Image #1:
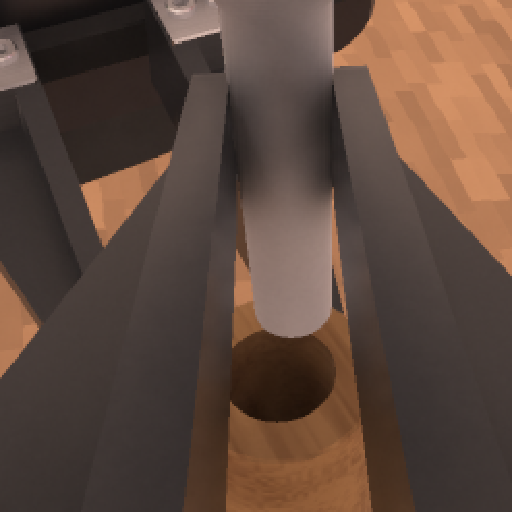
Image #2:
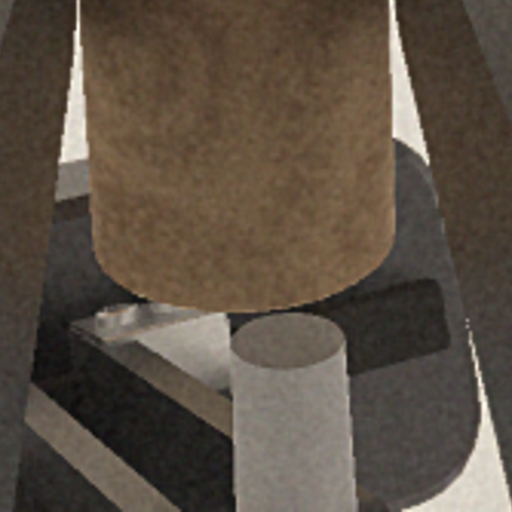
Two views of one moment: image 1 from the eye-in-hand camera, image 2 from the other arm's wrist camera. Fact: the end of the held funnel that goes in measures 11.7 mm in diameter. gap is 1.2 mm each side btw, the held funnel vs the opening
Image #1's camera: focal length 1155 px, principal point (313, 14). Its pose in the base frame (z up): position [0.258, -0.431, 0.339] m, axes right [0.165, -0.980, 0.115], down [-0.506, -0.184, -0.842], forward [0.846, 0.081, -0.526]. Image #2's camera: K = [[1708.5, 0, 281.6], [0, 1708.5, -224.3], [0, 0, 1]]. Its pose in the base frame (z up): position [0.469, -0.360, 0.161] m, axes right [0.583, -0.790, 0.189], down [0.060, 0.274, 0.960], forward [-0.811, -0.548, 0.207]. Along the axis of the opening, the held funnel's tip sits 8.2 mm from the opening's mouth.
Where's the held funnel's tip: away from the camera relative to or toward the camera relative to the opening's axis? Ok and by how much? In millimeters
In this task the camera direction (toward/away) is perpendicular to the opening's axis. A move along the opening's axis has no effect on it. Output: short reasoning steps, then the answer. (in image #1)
Image #1: tip at (292, 307), opening at (279, 372)
Image #2: tip at (287, 340), opening at (244, 237)
Let g be the gap along the axis, d the offset away from image #1's camera, and s the offset to the right in image #1
s ≈ 2.1 mm
In image #1 it looks 7.5 mm out along the axis: 0.6 g + 0.8 d - 0.01 s = 7.5
In image #2 it looks 8.3 mm out along the axis: 0.89 g + 0.43 d - 0.16 s = 8.3
Solving: g = 8.1 mm, d = 3.3 mm
Answer: Away, 3.3 mm
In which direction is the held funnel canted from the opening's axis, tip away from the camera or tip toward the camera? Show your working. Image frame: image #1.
If it were straight, the held funnel would be seen about 40° from end-on
It's seen about 43° from end-on
Its tail end leans 43 - 40 = 3° away from the camera, so its tip points toward the camera
Answer: Toward
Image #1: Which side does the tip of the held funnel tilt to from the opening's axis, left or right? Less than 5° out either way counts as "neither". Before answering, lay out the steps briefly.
Tip at (292, 307)
30 mm back along its center line: (281, 113)
If it were straight, that would be at (283, 122)
The difference has a component of 1.7 px left
At about 9.33 px/mm, that's 1.7 / 9.33 = 0.2 mm
Its tail end leans asin(0.2 / 30) = 0° that way
Answer: neither
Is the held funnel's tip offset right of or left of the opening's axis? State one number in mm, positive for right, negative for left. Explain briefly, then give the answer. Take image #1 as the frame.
Tip at (292, 307), opening at (279, 372)
Gap along the axis ≈ 8.2 mm
Pushed straight in, it lands at (295, 350)
Its miss has a component of 17.2 px right
Scale that way ≈ 8.0 px/mm
Offset = 17.2 / 8.0 = 2.2 mm
Answer: 2.2
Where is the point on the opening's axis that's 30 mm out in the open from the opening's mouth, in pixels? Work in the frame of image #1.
(268, 200)
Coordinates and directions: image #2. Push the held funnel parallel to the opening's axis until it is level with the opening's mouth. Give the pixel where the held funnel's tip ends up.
(283, 248)
